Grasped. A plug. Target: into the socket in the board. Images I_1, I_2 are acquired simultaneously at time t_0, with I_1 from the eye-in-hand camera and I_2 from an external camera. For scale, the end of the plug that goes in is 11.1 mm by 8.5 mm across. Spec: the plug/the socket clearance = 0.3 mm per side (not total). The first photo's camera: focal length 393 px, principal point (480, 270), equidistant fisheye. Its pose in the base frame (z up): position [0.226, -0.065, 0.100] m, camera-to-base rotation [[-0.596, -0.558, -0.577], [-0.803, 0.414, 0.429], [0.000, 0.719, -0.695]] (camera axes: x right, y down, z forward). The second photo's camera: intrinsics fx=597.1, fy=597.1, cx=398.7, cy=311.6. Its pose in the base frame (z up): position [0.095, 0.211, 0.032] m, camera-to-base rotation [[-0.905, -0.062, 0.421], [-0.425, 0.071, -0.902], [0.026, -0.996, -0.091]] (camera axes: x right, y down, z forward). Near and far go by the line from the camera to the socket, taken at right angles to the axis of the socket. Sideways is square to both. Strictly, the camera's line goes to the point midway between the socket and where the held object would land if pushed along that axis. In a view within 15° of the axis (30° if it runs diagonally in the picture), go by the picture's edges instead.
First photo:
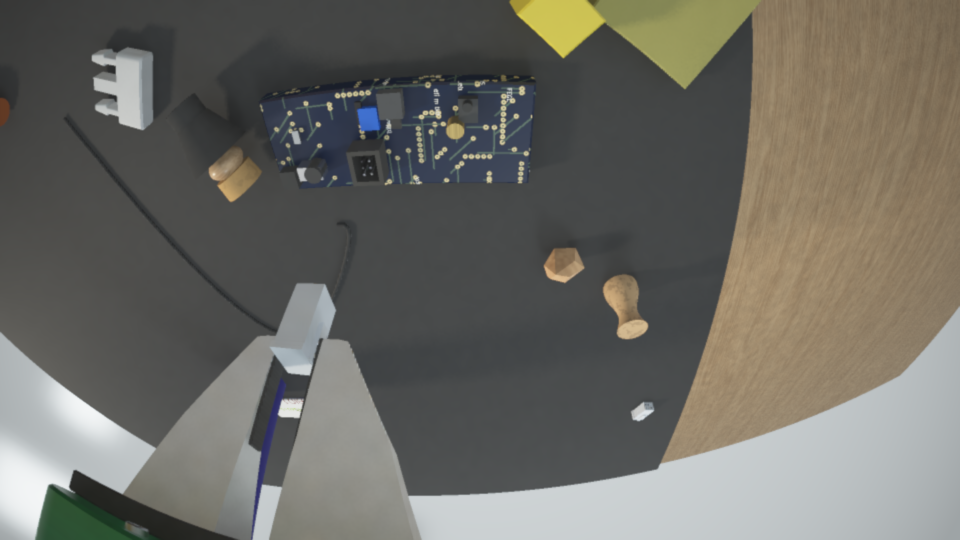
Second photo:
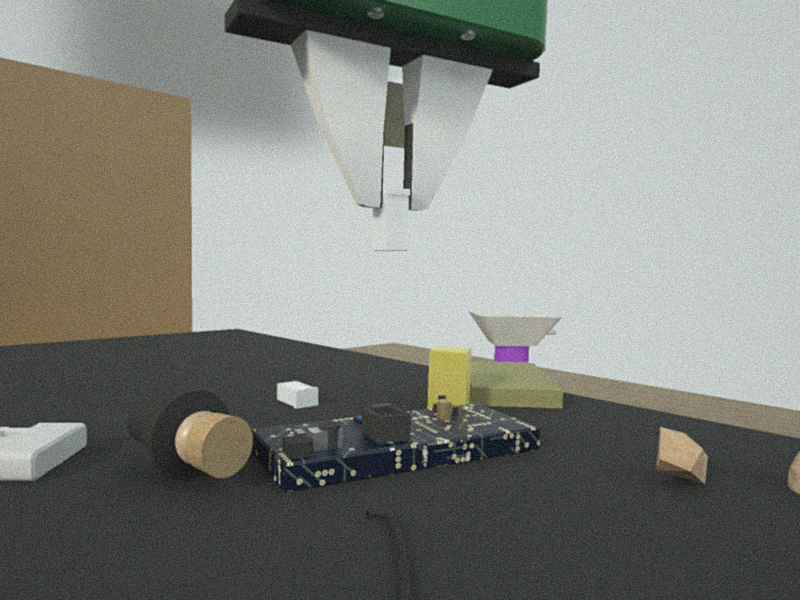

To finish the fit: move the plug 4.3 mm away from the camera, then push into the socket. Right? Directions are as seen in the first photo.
No. That move goes the wrong way. Shift the plug 4.3 mm towards the camera. Then slide it straight in.
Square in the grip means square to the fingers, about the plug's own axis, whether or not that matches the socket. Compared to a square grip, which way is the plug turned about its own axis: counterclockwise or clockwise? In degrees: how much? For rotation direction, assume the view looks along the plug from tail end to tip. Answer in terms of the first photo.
0°
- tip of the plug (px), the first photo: (316, 296)
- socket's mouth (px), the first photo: (365, 169)
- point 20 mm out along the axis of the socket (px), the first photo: (352, 199)
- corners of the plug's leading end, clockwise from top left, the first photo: (297, 282), (325, 283), (336, 309), (309, 308)
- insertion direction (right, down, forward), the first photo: [0.00, -0.72, 0.69]
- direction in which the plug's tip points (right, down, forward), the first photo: [0.02, -0.72, 0.69]
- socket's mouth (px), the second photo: (386, 410)
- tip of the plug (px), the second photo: (390, 250)
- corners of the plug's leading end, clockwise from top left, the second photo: (372, 250), (386, 250), (407, 251), (393, 250)
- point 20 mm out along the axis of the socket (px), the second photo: (387, 358)
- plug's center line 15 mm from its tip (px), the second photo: (390, 208)
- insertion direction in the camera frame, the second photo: [-0.03, 1.00, 0.09]
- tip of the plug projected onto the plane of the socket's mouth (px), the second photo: (386, 414)
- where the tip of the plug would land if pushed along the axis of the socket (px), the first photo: (362, 177)
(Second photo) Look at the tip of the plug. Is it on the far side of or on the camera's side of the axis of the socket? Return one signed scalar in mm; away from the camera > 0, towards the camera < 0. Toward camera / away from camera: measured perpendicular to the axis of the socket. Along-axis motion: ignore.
-4.3
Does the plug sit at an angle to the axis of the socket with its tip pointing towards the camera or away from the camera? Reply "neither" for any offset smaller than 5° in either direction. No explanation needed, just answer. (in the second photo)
neither
